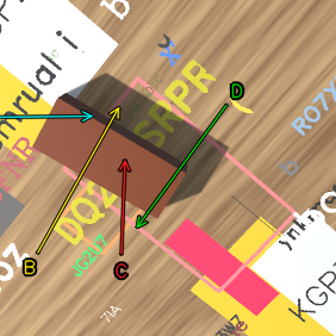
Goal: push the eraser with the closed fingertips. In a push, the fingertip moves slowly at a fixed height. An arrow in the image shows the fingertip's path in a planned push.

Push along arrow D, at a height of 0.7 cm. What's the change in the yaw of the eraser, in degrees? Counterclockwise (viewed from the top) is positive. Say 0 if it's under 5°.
-55
